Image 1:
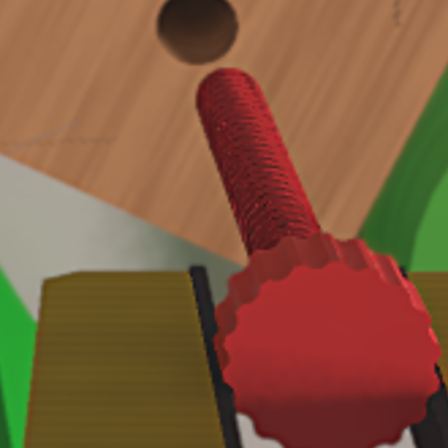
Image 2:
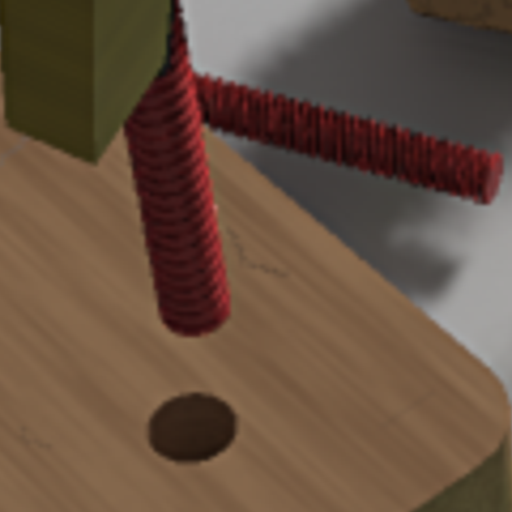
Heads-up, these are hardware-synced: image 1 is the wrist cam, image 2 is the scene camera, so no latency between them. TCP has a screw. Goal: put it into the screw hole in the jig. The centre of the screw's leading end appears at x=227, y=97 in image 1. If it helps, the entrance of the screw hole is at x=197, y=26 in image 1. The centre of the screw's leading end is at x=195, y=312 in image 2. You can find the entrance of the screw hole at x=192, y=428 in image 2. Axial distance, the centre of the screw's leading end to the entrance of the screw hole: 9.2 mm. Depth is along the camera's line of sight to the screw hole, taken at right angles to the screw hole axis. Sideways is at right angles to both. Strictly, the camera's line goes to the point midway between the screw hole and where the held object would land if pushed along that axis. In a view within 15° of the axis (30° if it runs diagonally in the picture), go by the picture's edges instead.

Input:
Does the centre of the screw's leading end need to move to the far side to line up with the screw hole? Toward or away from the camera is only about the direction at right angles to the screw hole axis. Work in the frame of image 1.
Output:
No
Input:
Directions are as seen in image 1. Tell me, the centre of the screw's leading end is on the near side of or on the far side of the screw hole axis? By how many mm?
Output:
1.3 mm to the far side
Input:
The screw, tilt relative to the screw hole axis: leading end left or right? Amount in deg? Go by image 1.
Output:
0°
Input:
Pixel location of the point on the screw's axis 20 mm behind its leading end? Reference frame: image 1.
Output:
x=284, y=241
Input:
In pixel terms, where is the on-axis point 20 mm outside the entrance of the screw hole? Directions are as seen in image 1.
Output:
x=244, y=148
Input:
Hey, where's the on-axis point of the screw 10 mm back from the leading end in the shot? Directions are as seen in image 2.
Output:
x=171, y=177
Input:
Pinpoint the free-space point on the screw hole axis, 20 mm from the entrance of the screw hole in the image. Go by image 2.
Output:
x=143, y=169
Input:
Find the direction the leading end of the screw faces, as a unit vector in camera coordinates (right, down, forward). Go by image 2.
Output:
[0.09, 0.55, 0.83]
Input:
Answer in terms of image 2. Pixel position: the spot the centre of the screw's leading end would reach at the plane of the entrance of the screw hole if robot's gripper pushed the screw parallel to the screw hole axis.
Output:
x=216, y=425
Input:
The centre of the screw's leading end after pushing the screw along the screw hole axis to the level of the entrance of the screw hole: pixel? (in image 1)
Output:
x=207, y=44
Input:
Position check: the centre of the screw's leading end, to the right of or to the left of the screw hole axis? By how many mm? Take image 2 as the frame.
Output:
1.3 mm right
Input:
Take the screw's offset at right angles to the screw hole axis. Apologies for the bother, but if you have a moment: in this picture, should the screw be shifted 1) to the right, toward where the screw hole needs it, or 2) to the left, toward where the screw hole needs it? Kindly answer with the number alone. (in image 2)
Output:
2
